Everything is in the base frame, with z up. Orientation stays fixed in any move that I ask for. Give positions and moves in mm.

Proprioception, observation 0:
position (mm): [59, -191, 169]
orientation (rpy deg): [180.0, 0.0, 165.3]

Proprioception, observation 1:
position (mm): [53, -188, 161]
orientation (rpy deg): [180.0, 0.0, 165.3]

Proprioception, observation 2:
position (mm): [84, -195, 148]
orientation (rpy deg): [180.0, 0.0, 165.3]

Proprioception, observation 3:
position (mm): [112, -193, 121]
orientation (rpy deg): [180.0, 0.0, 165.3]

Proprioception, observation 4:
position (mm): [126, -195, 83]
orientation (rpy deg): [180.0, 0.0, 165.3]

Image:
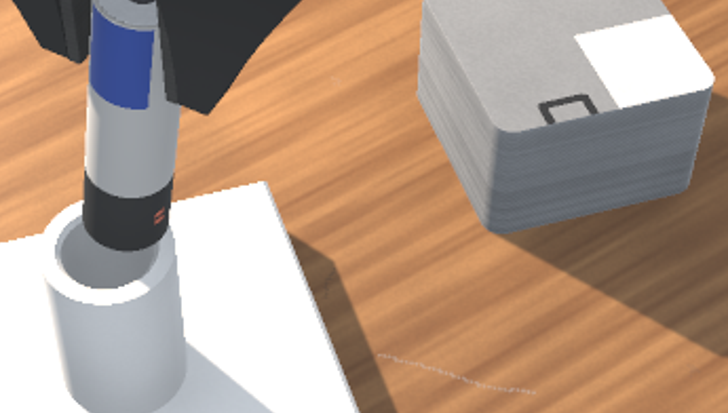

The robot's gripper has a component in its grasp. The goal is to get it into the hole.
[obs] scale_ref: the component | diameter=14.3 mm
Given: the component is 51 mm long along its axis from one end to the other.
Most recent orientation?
[180.0, 0.0, 165.3]
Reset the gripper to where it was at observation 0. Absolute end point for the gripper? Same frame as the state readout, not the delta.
[59, -191, 169]
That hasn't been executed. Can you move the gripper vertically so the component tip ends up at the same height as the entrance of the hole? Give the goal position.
[126, -195, 82]
